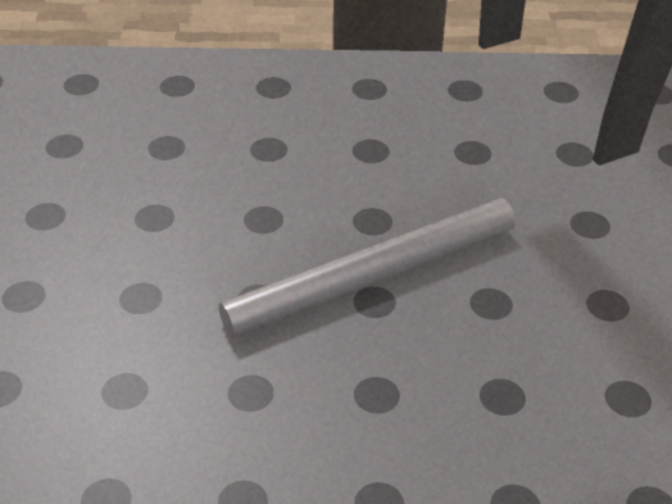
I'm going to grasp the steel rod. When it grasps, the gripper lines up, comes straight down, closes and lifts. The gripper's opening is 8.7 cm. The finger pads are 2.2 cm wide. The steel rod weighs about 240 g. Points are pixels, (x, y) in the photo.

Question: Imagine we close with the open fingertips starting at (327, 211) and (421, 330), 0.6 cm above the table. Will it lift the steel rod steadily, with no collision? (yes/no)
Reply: yes
